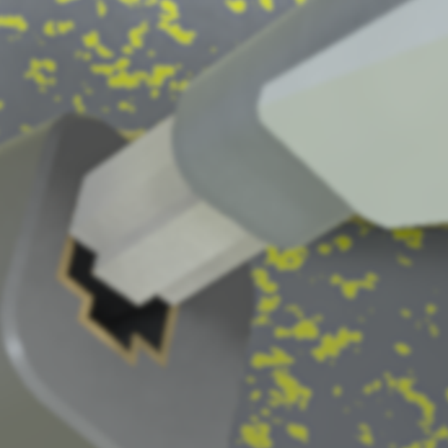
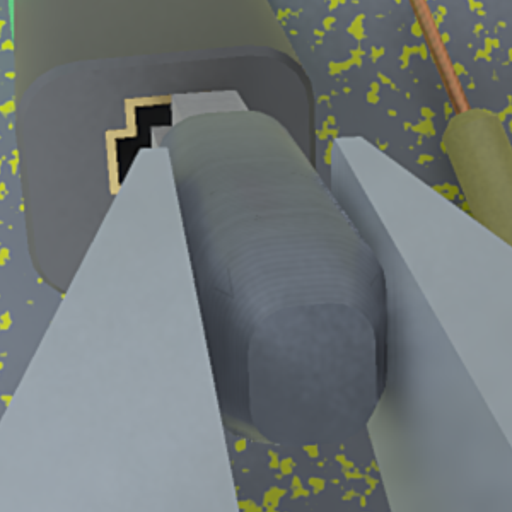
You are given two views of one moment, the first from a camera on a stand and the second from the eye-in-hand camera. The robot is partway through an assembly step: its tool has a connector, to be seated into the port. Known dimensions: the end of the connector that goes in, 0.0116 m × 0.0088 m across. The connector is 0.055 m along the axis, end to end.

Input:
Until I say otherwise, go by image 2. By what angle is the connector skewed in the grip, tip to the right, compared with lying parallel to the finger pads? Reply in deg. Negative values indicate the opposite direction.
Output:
-2
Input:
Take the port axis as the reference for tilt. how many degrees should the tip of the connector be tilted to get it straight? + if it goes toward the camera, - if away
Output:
+9°
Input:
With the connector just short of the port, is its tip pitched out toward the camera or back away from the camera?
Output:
Back away from the camera
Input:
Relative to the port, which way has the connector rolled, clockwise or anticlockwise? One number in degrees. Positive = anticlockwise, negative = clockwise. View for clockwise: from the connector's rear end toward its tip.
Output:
-2
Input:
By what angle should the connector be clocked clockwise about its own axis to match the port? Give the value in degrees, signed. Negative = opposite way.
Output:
-2
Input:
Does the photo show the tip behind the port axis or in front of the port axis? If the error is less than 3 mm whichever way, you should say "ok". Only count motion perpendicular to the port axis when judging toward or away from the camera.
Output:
ok
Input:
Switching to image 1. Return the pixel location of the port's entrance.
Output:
(120, 284)
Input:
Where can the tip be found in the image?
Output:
(127, 241)
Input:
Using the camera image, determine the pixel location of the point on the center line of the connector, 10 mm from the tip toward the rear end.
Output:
(202, 191)
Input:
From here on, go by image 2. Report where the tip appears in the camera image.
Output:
(205, 146)
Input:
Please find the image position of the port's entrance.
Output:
(171, 156)
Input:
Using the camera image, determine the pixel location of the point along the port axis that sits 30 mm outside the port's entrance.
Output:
(211, 308)
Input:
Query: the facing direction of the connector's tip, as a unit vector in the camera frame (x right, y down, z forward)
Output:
[-0.14, -0.21, 0.97]
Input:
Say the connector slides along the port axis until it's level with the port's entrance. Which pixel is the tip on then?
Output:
(204, 142)
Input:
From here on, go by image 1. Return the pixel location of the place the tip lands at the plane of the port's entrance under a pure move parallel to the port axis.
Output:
(118, 245)
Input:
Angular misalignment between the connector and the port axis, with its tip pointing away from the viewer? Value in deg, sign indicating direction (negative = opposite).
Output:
6
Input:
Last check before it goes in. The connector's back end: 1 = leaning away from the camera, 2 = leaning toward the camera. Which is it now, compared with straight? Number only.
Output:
2
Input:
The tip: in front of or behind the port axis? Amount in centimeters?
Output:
0.2 cm behind
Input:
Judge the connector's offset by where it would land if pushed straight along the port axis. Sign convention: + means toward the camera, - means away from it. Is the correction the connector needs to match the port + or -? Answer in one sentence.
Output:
The correction is +.
